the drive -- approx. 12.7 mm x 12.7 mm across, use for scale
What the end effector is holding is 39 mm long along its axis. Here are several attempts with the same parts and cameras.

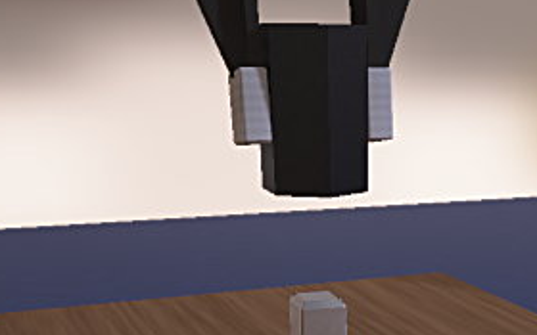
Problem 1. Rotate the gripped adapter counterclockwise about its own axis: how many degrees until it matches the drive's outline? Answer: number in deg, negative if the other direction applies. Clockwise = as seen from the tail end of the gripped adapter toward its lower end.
0
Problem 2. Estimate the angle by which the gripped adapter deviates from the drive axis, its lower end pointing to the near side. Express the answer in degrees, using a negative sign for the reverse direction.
0
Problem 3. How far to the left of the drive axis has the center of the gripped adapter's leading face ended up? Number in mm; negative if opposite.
0.0
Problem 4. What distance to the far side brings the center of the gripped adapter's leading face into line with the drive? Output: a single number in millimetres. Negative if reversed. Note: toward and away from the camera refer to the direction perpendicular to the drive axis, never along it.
0.0
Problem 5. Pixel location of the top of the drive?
(317, 296)

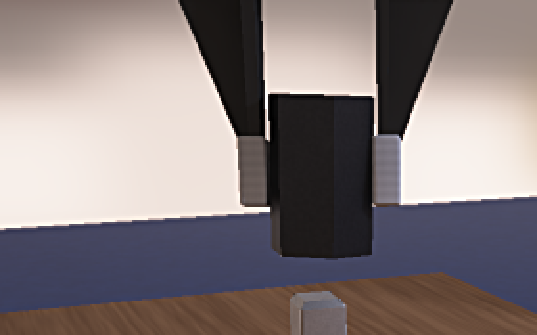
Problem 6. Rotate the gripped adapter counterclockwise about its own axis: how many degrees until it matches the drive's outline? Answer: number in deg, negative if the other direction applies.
+4
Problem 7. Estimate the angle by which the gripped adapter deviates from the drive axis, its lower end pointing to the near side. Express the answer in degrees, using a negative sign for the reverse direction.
+3
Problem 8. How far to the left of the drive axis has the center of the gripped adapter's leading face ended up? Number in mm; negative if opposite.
-1.3
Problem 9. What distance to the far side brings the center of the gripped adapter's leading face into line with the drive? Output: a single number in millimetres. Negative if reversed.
-1.3
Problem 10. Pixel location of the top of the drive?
(317, 296)

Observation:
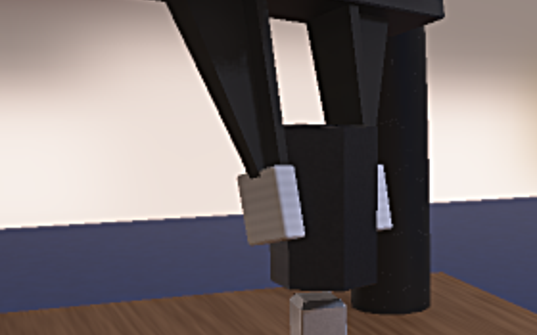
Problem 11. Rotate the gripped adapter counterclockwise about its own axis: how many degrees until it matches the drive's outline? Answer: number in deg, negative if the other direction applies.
-5
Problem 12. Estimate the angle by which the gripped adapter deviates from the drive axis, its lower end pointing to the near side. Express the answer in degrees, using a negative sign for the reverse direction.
+3
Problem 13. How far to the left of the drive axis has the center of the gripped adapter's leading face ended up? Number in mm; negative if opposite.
-1.8
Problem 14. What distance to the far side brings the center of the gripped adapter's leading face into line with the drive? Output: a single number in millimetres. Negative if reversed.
+4.9
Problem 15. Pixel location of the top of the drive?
(317, 296)

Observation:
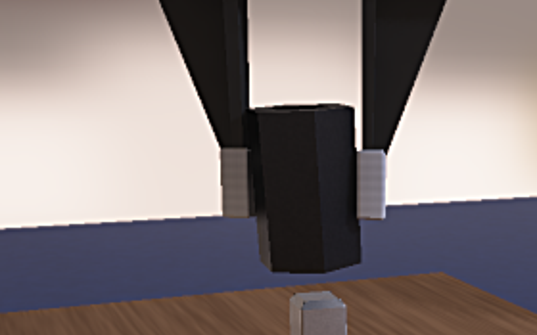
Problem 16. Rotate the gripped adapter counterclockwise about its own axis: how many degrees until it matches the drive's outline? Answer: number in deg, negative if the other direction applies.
+1
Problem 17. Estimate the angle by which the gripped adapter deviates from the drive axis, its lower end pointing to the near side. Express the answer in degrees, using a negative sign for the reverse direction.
0
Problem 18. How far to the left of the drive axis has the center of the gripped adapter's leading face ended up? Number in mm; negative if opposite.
+1.6
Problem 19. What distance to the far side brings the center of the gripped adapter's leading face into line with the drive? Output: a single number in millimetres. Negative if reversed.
-1.2
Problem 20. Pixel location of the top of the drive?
(317, 296)

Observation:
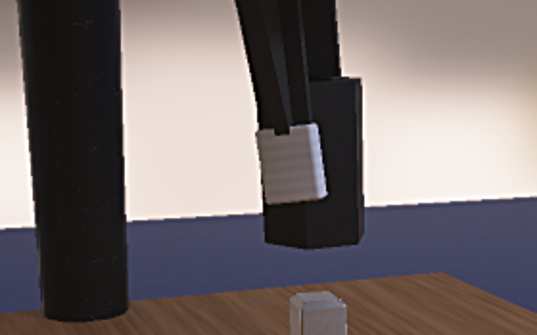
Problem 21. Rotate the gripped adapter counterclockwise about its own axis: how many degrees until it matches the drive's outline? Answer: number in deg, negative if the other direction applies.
-35
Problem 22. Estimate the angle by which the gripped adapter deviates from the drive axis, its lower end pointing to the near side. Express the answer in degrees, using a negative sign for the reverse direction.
-1
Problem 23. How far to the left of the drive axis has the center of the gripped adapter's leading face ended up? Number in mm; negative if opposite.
0.0
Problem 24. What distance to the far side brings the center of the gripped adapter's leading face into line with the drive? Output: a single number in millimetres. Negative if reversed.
0.0
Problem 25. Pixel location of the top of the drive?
(317, 296)

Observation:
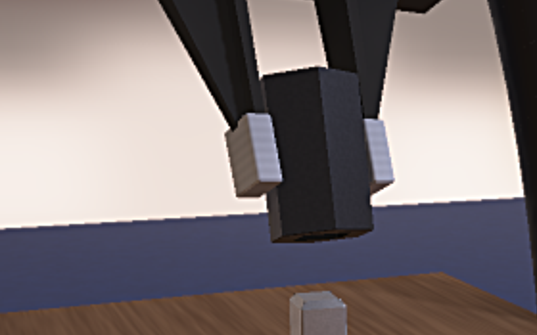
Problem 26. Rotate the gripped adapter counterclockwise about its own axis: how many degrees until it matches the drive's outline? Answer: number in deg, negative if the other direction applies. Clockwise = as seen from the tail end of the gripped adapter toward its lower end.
+1
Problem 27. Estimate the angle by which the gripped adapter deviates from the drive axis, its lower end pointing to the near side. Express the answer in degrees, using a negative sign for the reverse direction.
+16
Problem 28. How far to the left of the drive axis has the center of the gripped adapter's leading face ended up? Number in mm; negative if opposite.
-1.6
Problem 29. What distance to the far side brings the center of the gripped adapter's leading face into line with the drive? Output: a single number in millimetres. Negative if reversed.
+1.5
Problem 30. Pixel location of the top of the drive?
(317, 296)

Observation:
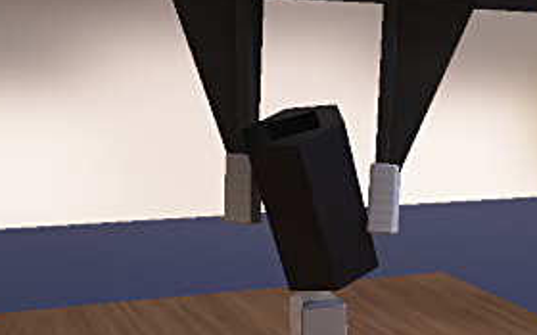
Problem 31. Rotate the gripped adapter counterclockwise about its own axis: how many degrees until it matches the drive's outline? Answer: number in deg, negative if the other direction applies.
+11
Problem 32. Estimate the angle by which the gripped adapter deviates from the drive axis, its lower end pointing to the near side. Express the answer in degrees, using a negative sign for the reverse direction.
-15
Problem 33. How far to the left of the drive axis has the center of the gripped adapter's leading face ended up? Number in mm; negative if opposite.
-3.8
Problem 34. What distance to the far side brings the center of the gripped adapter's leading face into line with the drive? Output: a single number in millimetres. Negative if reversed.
-1.0
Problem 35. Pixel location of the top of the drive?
(317, 296)

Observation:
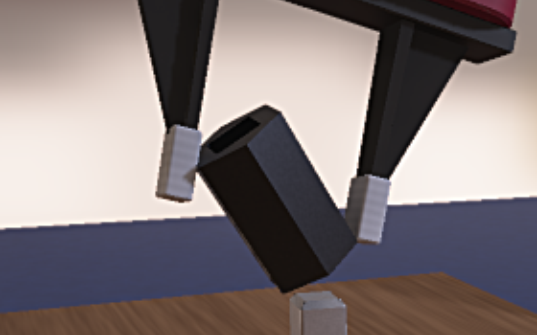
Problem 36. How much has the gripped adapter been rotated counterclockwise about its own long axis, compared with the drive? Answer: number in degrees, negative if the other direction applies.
0
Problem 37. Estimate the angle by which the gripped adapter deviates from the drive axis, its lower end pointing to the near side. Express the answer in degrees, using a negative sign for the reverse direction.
-14
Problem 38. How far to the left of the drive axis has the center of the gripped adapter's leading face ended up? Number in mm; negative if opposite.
+0.9
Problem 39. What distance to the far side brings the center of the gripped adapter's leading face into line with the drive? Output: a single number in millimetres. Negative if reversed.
-4.9
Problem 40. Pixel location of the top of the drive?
(317, 296)
